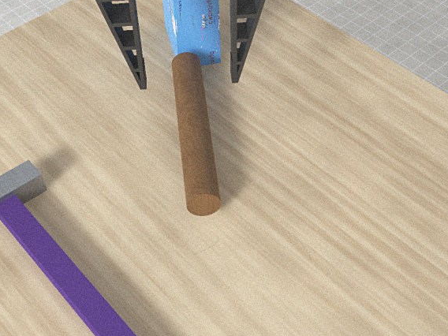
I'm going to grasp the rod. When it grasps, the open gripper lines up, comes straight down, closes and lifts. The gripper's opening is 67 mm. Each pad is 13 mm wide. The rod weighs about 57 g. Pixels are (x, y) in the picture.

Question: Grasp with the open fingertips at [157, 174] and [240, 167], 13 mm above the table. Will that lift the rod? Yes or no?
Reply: Yes
